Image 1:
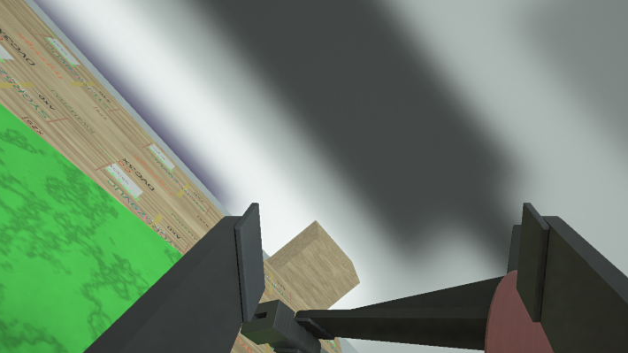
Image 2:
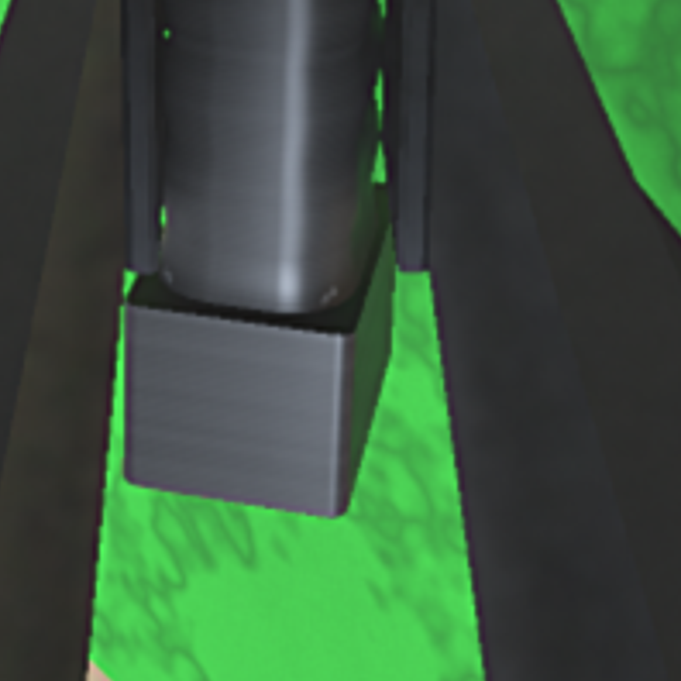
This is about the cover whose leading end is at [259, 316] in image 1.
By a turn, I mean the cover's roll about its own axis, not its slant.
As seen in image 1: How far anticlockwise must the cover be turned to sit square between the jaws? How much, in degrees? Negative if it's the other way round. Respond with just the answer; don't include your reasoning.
-13

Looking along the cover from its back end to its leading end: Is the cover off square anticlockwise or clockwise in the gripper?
clockwise

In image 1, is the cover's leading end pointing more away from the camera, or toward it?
toward

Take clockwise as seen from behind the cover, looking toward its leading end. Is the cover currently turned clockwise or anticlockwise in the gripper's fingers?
clockwise

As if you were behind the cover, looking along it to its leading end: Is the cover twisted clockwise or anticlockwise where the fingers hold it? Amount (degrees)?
clockwise, 13°
